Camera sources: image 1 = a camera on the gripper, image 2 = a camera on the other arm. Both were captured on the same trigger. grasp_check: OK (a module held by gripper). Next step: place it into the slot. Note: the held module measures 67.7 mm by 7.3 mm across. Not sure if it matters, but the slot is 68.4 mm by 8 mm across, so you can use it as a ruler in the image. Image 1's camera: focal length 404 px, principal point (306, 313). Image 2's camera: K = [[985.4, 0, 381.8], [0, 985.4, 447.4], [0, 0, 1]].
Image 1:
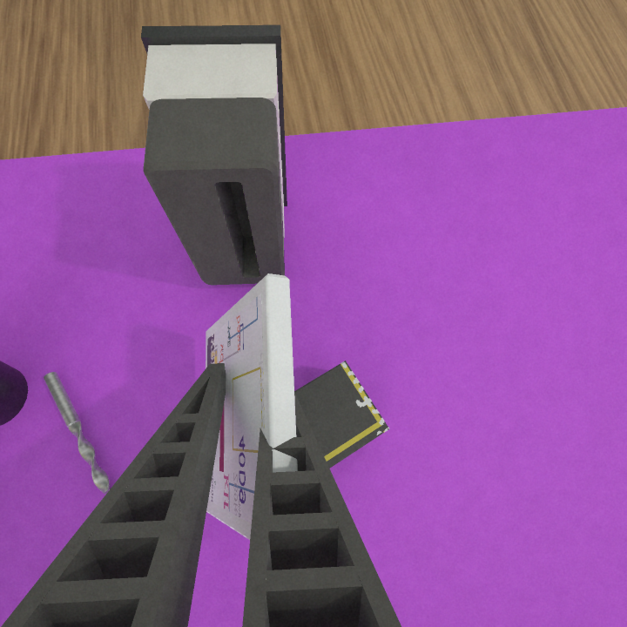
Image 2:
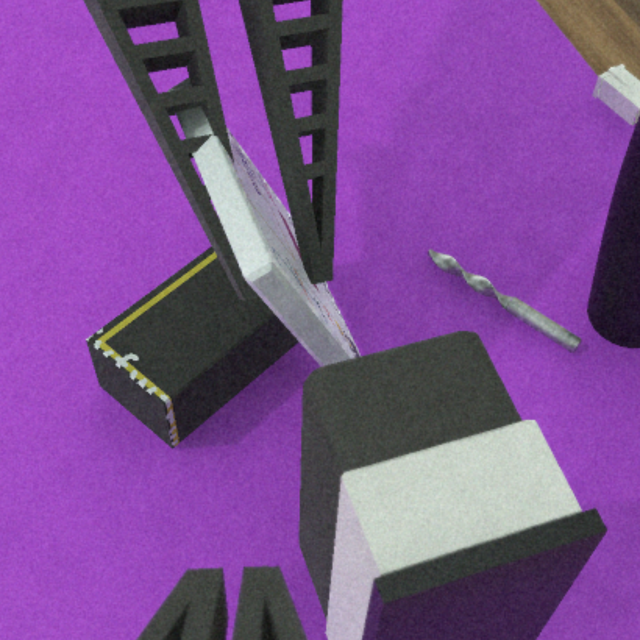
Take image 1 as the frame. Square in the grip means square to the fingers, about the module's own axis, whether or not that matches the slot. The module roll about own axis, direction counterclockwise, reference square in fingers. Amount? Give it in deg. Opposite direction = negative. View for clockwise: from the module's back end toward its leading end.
-25
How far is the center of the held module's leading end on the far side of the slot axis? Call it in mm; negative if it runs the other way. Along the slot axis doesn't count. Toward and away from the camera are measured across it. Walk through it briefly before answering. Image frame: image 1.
Image 1: leading end at (239, 307), slot at (242, 240)
Image 2: leading end at (321, 346), slot at (359, 452)
Let g be the gap along the axis, d the offset away from image 1's camera, and s the offset to the right in image 1
s ≈ -0.8 mm
In image 1 it looks 22.8 mm out along the axis: 0.87 g + 0.49 d = 22.8
In image 2 it looks 27.6 mm out along the axis: 0.89 g - 0.45 d + 0.05 s = 27.6
Solving: g = 28.8 mm, d = -4.5 mm
Final answer: -4.5
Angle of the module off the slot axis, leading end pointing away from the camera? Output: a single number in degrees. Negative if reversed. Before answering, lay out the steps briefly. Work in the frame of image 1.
If it were straight, the module would be seen about 70° from end-on
It's seen about 73° from end-on
Its back end leans 73 - 70 = 3° farther from the camera, so its leading end points closer to the camera
Final answer: -3
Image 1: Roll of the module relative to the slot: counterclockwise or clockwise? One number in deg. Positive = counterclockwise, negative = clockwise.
-25
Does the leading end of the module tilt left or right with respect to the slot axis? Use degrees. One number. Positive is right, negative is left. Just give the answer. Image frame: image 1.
-1
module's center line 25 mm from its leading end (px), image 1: (240, 380)
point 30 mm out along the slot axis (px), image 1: (241, 314)
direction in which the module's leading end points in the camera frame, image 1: [-0.05, -0.96, 0.27]
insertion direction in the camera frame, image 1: [-0.05, -0.94, 0.33]
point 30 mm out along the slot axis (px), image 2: (318, 353)
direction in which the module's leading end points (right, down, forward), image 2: [0.36, 0.79, -0.50]
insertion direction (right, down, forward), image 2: [0.35, 0.82, -0.44]
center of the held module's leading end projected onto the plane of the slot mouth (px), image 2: (361, 442)
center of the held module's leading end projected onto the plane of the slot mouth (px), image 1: (240, 233)
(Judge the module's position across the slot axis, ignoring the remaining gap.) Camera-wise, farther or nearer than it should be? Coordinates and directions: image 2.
Nearer
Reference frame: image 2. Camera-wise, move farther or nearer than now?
Farther
